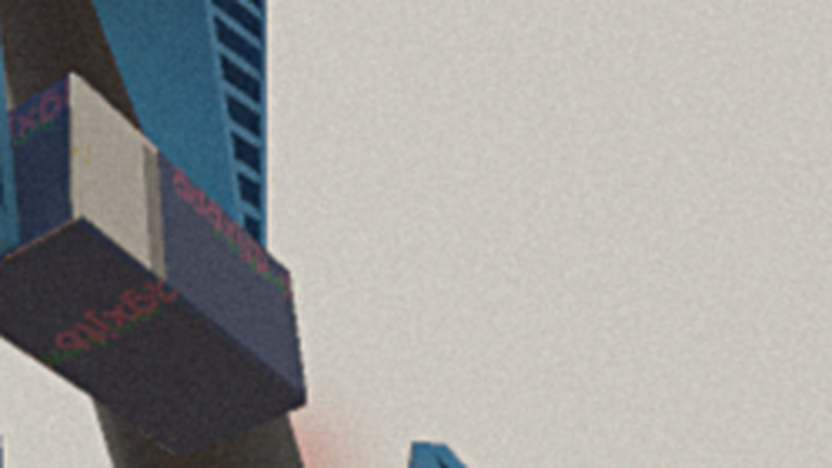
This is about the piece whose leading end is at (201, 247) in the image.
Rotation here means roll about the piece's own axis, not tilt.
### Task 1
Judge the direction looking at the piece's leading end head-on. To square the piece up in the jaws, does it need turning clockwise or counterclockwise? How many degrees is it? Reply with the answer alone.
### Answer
Counterclockwise, 17°
